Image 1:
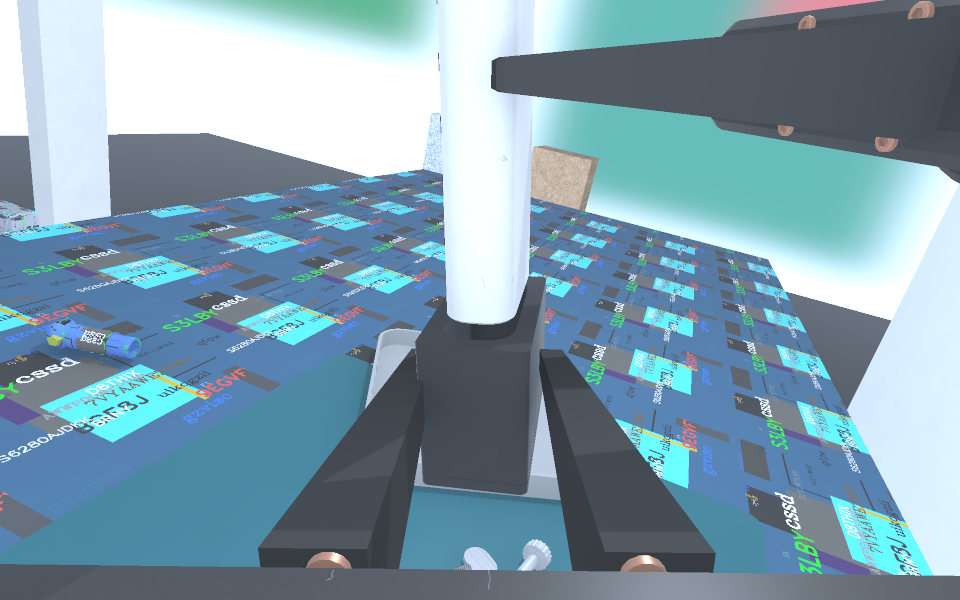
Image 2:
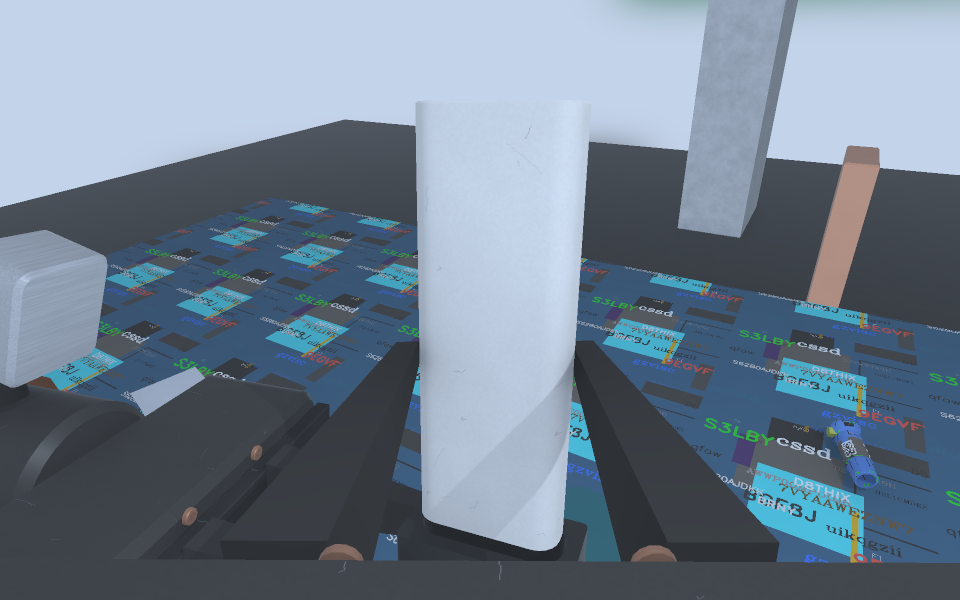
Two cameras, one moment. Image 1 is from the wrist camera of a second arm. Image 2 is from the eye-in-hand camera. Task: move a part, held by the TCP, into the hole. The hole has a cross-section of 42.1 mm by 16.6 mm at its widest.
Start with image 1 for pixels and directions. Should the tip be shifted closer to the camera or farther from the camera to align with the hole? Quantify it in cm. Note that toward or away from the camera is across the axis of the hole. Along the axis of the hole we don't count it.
0.07 cm farther

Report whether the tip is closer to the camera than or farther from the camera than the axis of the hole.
Closer

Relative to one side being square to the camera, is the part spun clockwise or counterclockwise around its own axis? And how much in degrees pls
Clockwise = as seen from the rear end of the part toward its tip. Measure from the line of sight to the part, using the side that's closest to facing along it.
9° clockwise

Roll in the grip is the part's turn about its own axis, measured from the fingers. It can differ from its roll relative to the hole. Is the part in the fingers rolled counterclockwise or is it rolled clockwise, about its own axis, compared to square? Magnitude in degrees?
20° clockwise

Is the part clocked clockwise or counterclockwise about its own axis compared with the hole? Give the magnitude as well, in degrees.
0°
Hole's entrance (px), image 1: [489, 305]
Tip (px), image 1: [491, 293]
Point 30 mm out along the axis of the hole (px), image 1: [489, 186]
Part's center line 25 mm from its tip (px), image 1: [491, 192]
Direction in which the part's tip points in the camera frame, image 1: [0.01, 0.94, 0.35]
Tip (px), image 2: [490, 519]
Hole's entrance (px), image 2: [493, 529]
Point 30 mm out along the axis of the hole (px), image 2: [495, 437]
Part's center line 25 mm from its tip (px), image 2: [492, 442]
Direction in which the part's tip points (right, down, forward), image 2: [-0.01, 0.96, 0.28]
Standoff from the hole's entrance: 0.36 cm
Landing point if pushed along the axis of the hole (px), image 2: [490, 530]
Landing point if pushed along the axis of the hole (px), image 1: [491, 306]

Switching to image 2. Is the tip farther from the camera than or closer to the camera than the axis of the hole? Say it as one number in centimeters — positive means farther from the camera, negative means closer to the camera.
-0.04

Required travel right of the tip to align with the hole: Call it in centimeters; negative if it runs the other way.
0.07

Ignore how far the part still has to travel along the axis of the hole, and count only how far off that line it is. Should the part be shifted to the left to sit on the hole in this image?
No
